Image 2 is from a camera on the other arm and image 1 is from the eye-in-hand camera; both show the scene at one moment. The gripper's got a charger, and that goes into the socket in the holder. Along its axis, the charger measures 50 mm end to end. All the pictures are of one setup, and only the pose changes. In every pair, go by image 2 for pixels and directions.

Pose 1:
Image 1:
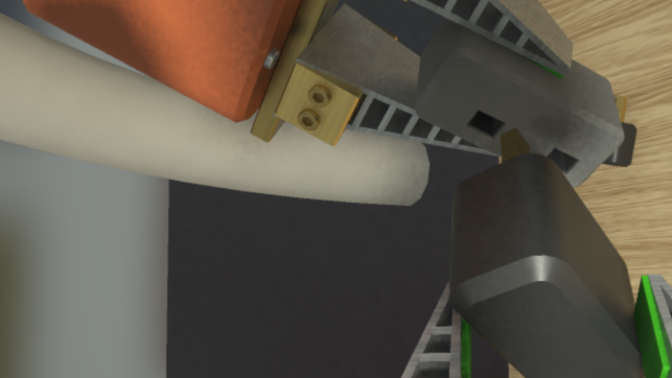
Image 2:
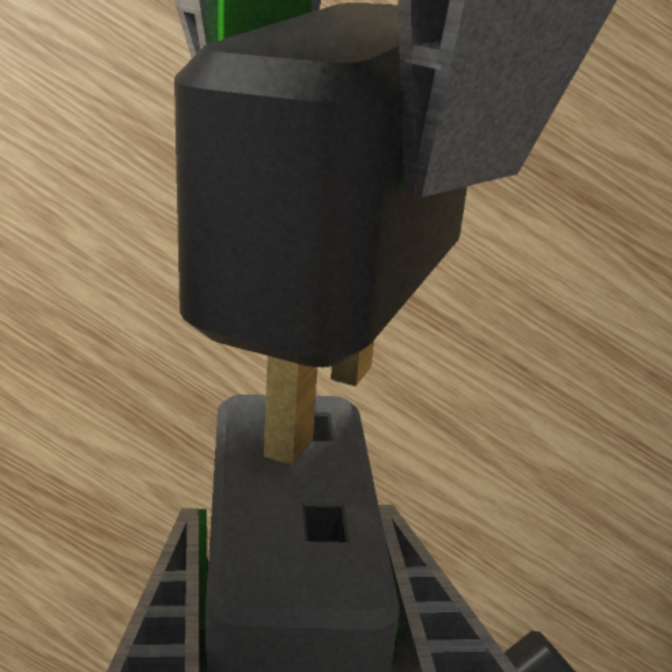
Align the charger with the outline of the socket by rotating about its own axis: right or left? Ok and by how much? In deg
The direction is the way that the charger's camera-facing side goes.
27° right
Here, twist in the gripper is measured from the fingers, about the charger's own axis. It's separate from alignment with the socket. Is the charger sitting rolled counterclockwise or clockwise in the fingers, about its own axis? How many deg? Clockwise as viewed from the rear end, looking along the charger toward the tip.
29° counterclockwise
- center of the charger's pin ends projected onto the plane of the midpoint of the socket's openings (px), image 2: (318, 456)
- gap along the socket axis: 8 mm

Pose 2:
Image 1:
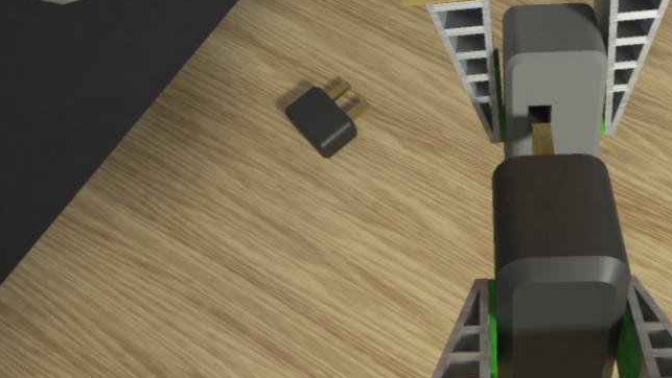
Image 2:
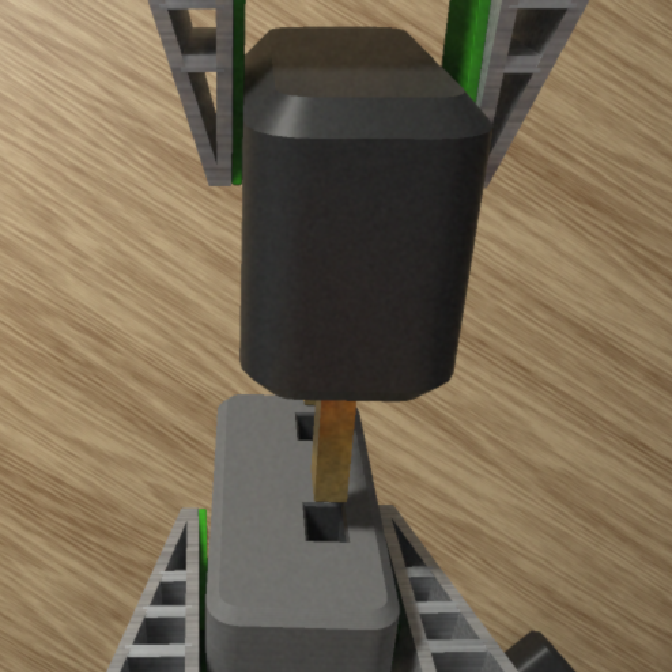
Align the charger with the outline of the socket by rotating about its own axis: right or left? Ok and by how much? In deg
0°
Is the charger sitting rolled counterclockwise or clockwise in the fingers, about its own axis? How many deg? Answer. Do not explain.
0°
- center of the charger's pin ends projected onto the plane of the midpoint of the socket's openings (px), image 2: (319, 470)
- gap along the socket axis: 5 mm

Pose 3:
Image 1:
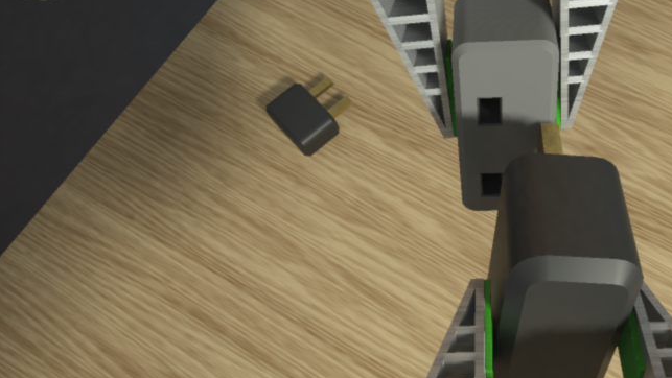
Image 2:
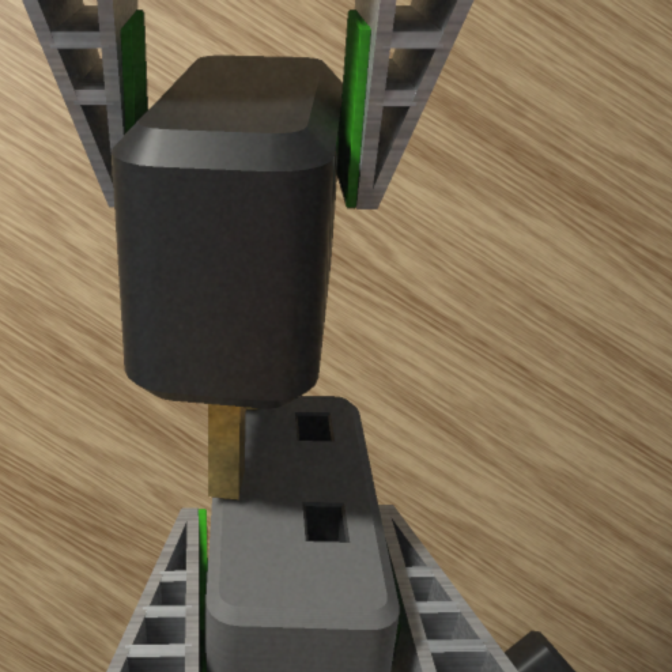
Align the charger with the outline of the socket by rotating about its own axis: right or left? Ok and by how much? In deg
7° right
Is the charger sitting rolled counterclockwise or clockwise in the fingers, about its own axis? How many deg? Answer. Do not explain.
7° clockwise
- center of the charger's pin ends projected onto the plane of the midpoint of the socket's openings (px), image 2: (237, 444)
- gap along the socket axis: 1 mm

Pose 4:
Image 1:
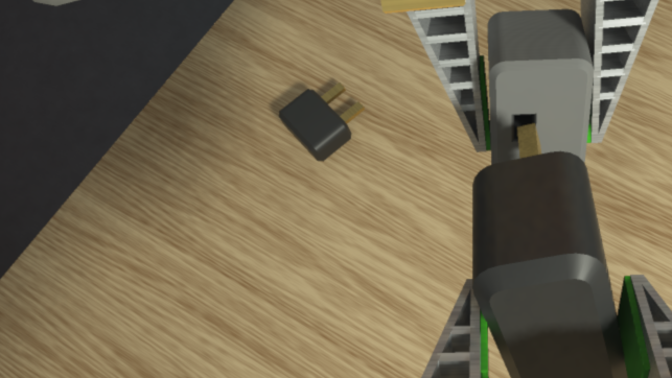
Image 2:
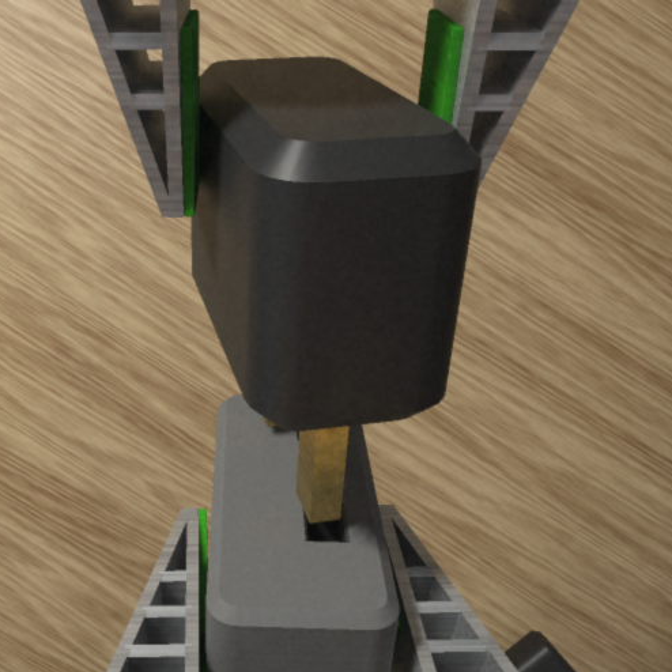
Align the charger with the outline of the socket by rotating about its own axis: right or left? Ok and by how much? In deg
13° left
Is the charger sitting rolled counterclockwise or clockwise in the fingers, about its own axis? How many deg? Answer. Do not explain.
13° counterclockwise
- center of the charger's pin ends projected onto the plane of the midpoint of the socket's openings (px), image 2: (293, 467)
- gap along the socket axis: 1 mm
